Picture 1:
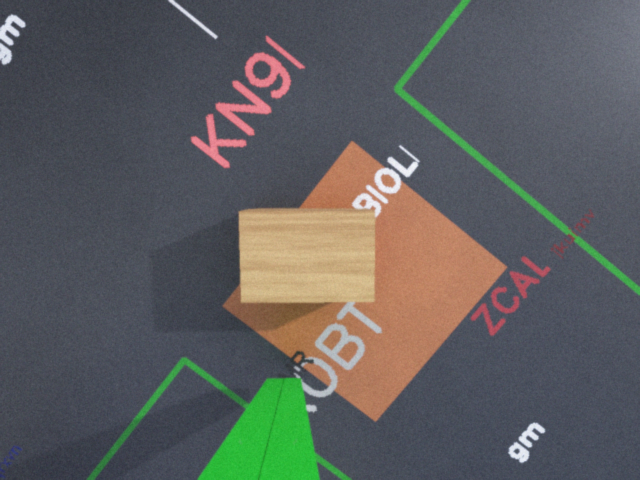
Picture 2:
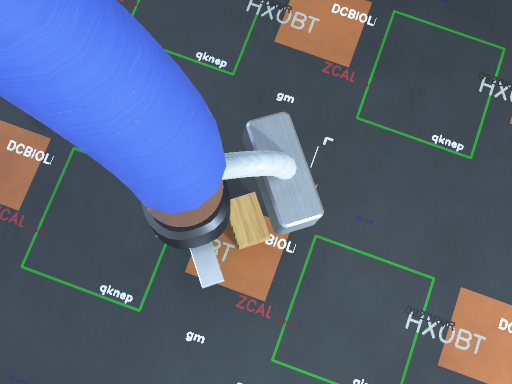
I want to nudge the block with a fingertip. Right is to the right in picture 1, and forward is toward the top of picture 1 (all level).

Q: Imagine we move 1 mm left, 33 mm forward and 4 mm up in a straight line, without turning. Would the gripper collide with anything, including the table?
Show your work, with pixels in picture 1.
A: Path of the gripper's tip: (284, 384) to (277, 275)
Height above the table: 9 mm to 13 mm
After 24 mm, a finger hits the block at (277, 302).
Answer: Yes.
